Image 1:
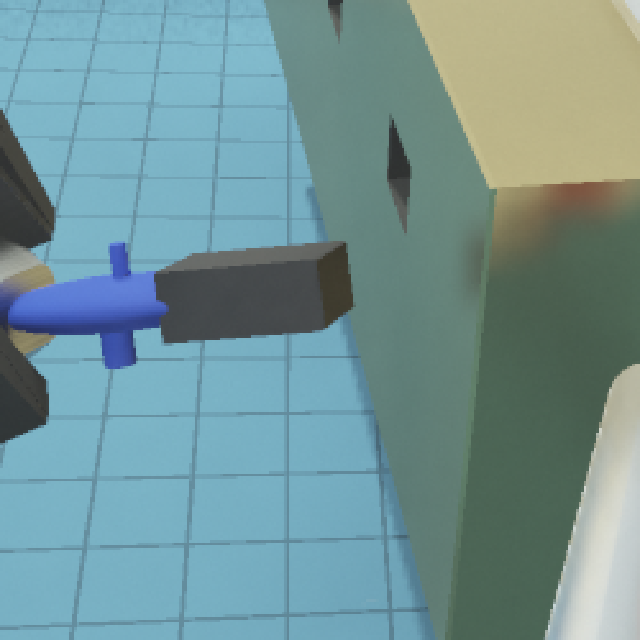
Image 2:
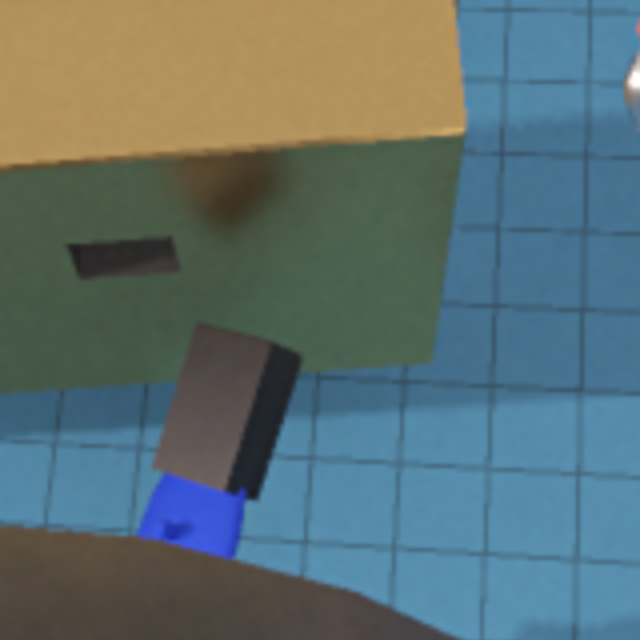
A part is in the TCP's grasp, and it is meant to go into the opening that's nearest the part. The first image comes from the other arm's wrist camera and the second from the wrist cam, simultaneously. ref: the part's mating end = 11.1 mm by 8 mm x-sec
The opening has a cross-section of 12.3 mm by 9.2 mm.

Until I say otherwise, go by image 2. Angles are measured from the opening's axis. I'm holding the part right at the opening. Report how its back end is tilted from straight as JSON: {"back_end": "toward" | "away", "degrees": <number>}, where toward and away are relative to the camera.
{"back_end": "away", "degrees": 19}
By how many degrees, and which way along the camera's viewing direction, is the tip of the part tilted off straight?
19° toward the camera
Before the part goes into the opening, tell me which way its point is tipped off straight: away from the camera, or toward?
Toward
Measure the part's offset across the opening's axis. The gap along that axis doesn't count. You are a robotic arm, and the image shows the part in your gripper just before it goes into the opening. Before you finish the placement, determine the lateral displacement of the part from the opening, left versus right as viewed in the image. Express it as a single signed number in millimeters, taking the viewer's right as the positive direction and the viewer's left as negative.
+14.9 mm
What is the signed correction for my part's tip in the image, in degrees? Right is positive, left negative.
-20°
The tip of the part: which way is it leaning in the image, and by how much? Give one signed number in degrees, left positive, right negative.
-20°
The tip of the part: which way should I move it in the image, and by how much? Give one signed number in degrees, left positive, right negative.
20°
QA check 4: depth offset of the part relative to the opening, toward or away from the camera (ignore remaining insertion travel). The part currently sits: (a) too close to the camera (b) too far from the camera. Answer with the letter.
b
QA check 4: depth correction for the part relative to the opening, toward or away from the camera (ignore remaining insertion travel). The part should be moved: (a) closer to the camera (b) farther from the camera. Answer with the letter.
a
